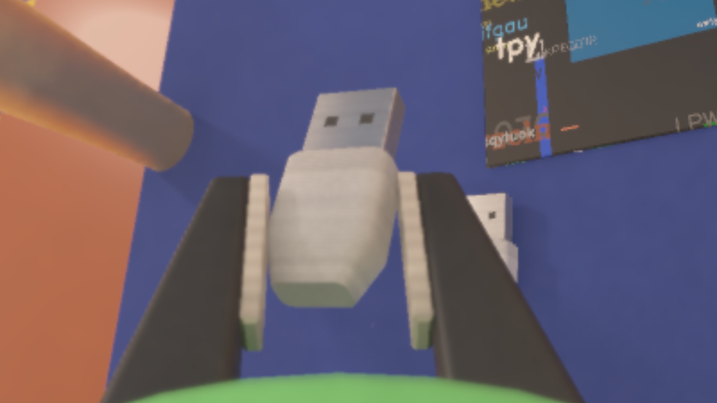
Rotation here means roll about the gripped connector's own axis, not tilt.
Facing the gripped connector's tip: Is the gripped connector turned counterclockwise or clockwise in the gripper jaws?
clockwise

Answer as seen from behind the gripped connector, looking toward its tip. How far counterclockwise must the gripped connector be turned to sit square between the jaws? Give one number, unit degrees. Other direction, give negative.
-20

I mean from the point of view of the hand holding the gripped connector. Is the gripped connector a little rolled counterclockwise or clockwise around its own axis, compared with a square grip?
counterclockwise
